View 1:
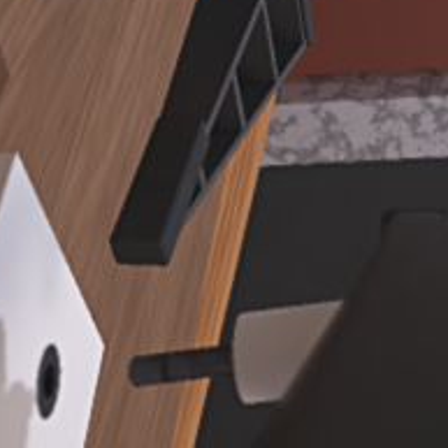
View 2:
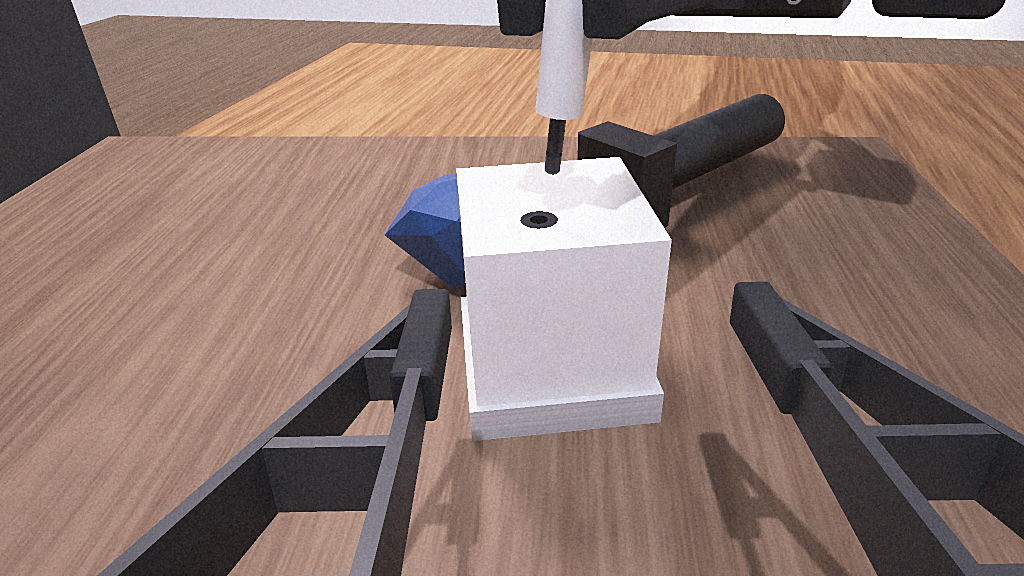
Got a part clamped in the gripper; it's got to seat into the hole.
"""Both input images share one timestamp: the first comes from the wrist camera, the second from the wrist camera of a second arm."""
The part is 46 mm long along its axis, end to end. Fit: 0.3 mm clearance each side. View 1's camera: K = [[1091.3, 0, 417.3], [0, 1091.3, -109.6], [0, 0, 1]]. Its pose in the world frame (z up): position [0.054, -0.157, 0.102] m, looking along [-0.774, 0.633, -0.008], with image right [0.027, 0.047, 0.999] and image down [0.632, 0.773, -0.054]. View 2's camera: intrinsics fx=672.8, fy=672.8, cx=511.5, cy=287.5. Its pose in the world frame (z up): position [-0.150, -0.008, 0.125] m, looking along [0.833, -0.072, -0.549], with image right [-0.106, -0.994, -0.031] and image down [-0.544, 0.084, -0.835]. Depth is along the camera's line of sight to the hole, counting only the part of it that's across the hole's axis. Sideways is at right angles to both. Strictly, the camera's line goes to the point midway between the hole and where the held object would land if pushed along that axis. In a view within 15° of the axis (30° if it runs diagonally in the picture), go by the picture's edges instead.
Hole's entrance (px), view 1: (48, 381)
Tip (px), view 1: (131, 372)
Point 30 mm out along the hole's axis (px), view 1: (291, 368)
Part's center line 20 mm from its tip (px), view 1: (293, 351)
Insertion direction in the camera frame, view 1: [-1.00, 0.05, 0.01]
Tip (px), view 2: (551, 172)
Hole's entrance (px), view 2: (539, 219)
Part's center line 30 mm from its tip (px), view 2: (568, 32)
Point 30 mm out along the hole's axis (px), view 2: (537, 90)
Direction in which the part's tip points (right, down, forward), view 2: [-0.07, 0.83, 0.56]
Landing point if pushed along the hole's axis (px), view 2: (551, 216)
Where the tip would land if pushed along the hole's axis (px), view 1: (39, 376)

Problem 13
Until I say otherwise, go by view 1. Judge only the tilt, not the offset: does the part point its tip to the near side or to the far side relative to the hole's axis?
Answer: Far side

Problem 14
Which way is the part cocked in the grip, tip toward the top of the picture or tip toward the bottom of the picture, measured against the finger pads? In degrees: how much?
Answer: Down, 9.1°

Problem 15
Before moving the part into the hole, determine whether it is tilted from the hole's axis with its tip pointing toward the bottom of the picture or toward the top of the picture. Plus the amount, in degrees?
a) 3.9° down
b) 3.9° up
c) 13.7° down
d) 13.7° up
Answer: a

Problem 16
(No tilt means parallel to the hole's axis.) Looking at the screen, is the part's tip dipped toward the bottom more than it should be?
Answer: Yes

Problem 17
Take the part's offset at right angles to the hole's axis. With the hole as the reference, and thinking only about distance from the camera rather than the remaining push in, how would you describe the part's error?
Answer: Closer to the camera than the target

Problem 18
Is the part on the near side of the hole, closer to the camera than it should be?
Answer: Yes
